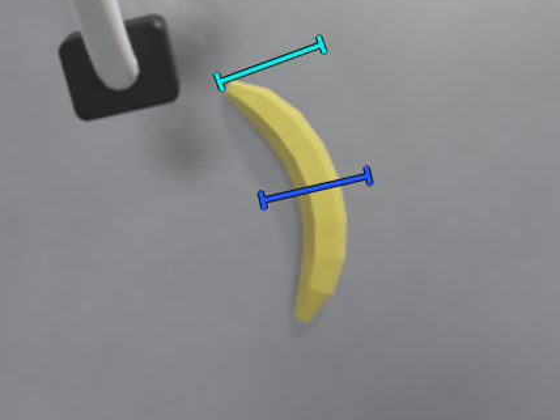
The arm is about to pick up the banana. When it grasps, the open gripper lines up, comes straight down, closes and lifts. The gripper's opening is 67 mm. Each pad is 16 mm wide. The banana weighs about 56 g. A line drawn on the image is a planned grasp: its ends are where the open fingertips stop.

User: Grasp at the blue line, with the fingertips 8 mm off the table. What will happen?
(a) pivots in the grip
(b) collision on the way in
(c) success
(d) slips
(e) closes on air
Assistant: c
